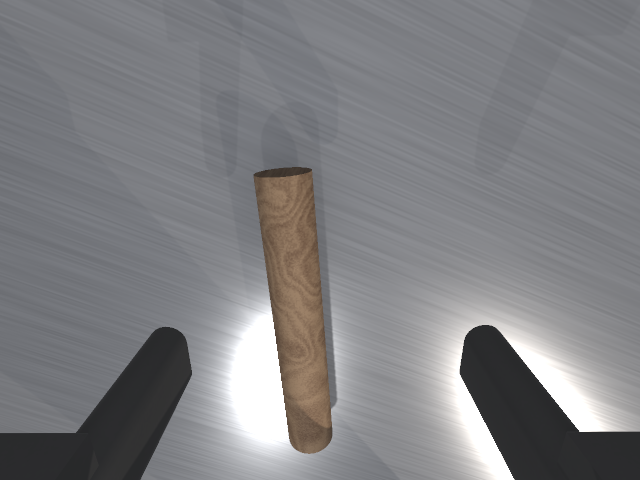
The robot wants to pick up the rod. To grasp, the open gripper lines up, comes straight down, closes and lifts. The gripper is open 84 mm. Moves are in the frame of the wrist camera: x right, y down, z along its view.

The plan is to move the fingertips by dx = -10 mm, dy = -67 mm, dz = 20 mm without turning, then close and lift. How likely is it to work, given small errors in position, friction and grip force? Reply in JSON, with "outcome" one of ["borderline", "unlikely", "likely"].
{"outcome": "borderline"}

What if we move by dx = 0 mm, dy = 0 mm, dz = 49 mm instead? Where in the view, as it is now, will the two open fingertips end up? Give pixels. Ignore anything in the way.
(229, 320) and (417, 318)

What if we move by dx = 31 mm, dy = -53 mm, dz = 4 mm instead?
(291, 187) and (554, 184)

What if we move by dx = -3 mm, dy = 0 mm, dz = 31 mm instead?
(210, 330) and (421, 328)

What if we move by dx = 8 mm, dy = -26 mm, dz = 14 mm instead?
(228, 267) and (469, 265)

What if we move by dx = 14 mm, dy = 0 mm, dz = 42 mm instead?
(259, 323) and (455, 322)

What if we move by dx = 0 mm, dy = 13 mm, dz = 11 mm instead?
(201, 383) and (448, 382)
